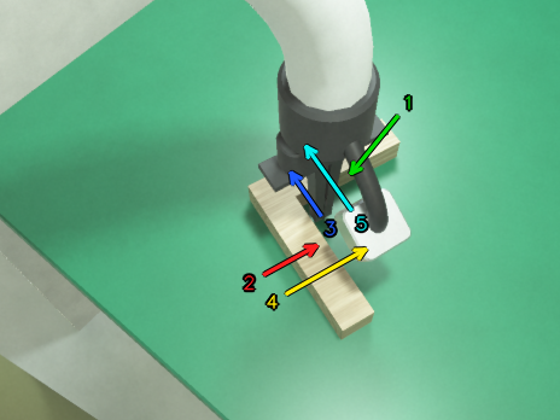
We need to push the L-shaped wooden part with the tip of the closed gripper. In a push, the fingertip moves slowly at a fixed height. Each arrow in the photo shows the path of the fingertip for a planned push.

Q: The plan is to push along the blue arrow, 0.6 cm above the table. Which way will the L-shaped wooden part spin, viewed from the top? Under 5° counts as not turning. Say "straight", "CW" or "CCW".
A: straight
